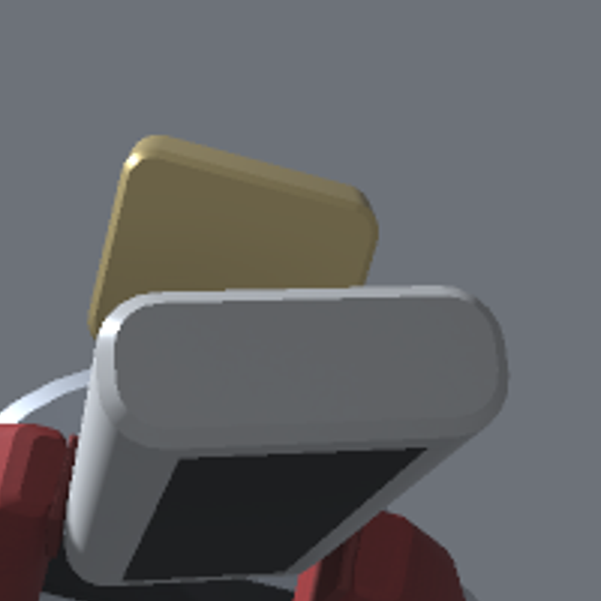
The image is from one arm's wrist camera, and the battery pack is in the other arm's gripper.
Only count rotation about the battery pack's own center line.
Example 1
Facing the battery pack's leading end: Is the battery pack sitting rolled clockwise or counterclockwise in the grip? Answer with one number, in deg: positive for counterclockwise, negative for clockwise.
17
